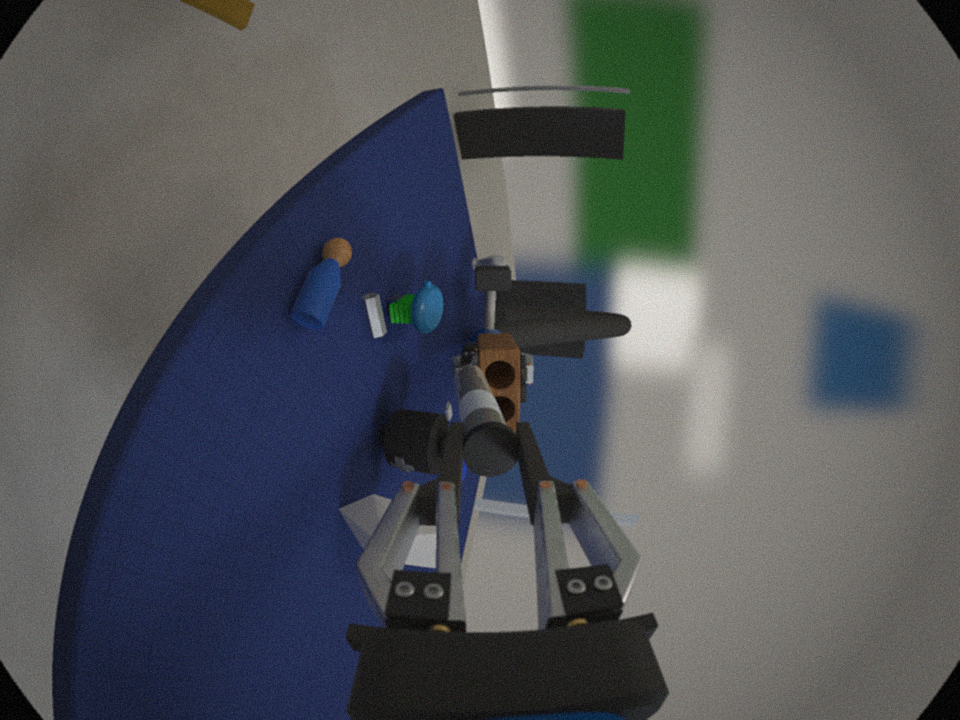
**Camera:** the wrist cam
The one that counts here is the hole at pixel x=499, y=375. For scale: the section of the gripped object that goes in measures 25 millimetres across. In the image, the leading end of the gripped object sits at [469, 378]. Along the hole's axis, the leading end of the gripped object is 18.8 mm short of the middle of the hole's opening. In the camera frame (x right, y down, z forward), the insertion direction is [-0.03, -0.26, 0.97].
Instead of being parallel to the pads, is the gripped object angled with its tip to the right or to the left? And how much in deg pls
7° left
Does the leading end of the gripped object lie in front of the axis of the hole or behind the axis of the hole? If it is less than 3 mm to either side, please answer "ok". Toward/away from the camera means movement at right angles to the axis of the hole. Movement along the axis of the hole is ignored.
In front
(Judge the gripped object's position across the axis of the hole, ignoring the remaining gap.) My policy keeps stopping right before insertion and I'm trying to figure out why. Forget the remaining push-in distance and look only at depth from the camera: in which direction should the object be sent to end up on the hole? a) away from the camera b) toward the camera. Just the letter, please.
a
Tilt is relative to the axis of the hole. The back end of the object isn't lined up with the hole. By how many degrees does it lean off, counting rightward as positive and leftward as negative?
+6°
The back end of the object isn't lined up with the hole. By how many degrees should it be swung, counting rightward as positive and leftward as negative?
-6°
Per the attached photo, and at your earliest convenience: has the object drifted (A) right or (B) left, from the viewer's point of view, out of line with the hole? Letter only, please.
B
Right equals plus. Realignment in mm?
25.8 mm
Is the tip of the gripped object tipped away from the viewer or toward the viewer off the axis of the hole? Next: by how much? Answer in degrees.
2° toward
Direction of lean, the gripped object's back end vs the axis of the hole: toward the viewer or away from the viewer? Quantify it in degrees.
2° away
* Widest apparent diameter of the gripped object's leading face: 28 px
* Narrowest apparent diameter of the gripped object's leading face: 26 px
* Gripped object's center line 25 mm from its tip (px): [472, 389]
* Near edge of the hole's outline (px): [497, 360]
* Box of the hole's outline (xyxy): [484, 360, 514, 389]
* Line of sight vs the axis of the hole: 18°
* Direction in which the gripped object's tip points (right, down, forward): [-0.13, -0.28, 0.95]
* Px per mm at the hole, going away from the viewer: 1.1
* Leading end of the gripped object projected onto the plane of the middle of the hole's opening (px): [469, 372]
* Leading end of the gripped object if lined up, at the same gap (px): [501, 382]
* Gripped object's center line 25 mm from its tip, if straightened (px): [469, 389]
